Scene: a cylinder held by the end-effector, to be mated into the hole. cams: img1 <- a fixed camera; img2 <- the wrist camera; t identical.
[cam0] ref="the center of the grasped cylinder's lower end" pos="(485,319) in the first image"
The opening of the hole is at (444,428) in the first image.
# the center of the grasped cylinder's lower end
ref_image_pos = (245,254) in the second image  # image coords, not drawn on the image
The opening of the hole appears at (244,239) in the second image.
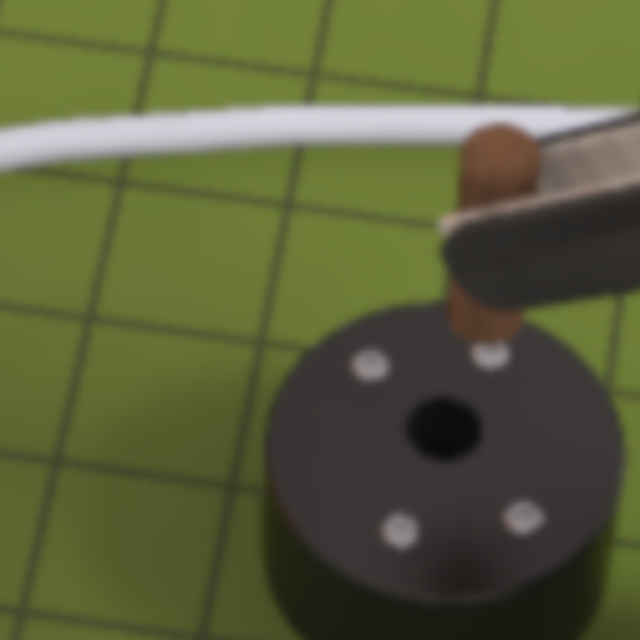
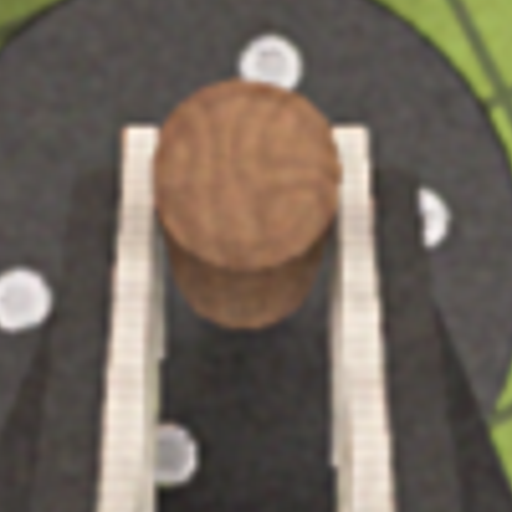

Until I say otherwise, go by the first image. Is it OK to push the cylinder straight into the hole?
No. Move the cylinder 4 mm left and 2 mm farther from the camera. Then slide it straight in.
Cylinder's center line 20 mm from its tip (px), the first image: (495,212)
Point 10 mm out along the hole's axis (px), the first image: (448,381)
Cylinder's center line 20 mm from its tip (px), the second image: (245,205)
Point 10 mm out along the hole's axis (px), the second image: (244,220)
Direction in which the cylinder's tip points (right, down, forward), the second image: [0.00, 0.14, 0.99]
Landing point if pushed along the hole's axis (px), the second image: (245,298)
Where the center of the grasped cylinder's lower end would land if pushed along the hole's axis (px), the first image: (472,445)

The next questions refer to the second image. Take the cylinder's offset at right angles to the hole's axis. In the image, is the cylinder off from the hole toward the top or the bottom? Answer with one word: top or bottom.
bottom
